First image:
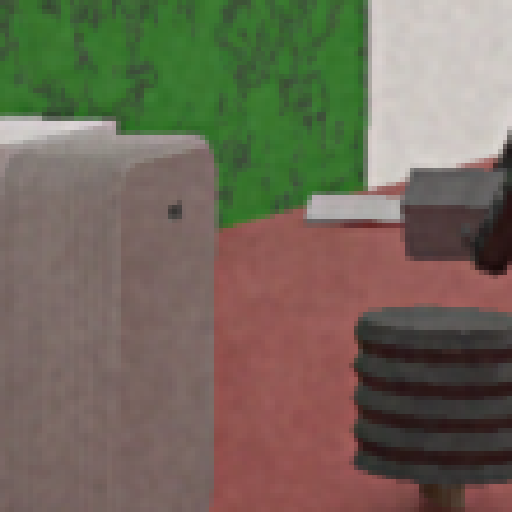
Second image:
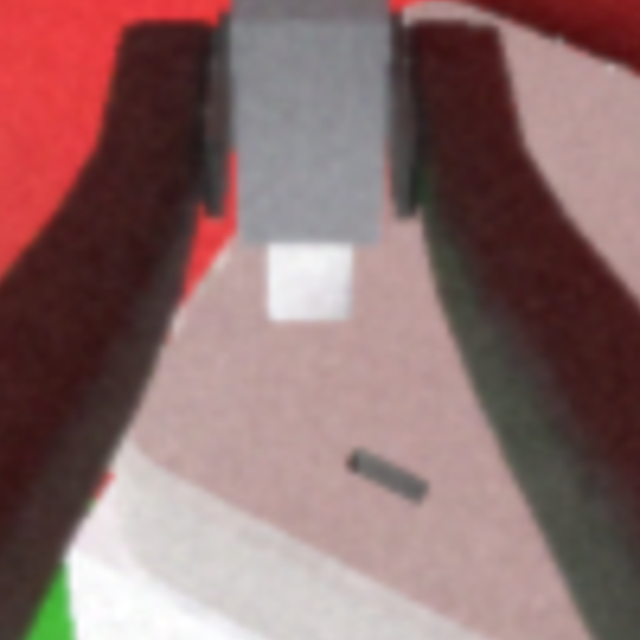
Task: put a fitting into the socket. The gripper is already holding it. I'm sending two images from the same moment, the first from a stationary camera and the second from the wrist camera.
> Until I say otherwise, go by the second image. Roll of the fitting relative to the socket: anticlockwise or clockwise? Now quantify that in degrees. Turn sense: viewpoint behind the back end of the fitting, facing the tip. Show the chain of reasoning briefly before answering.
Across its tip, its midline runs from [269, 310] to [350, 310]
Matched to the socket, that would run from [274, 294] to [345, 326]
So it's rolled about 29° anticlockwise
So: 29° anticlockwise

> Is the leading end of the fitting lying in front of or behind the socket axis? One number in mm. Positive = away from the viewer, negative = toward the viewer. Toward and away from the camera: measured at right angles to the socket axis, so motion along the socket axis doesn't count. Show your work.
The second image: tip at [309, 310], socket at [387, 475]
The first image: tip at [309, 210], socket at [175, 212]
Let g be the gap along the axis, d the offset away from the second image's camera, and s the offset to the right in the second image
s ≈ -7.1 mm
In the second image it looks 10.9 mm out along the axis: 0.49 g + 0.87 d + 0.04 s = 10.9
In the first image it looks 19.2 mm out along the axis: 0.96 g + 0.14 d - 0.25 s = 19.2
Solving: g = 17.7 mm, d = 2.9 mm
So: 2.9
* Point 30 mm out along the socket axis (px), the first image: [380, 220]
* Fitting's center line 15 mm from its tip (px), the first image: [412, 213]
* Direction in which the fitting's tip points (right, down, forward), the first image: [-0.95, -0.02, 0.30]
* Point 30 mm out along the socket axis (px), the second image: [415, 254]
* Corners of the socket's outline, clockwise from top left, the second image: [356, 444], [432, 483], [419, 506], [342, 467]
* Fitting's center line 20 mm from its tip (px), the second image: [310, 138]
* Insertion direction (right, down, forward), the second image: [-0.02, 0.69, 0.73]
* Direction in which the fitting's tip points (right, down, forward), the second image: [0.01, 0.70, 0.72]
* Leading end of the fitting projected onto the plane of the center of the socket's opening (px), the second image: [302, 435]
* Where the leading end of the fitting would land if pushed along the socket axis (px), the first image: [190, 205]

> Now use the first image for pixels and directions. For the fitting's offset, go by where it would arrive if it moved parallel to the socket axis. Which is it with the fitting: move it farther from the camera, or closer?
Move it closer to the camera, 7.5 mm.

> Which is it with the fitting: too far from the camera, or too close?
Too far from the camera, 7.5 mm.
